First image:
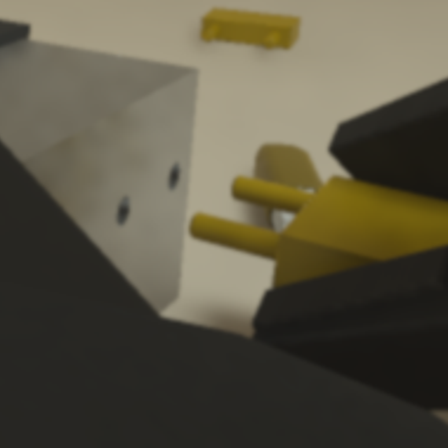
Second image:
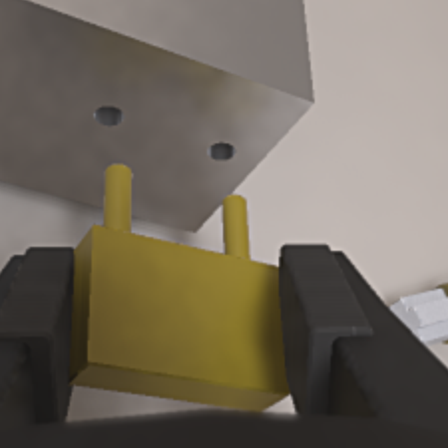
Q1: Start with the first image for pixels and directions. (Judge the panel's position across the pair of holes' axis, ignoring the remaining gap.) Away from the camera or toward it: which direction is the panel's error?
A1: Away from the camera.
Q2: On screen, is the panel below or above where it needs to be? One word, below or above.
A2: above
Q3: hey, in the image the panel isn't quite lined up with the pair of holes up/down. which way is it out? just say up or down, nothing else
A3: up
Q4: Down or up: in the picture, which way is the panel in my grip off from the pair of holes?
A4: up
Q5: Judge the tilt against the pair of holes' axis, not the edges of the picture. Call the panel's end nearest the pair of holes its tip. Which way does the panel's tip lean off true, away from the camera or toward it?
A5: Toward
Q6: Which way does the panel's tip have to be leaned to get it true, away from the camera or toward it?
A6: Away
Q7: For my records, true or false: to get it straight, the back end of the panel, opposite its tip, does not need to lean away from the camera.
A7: True
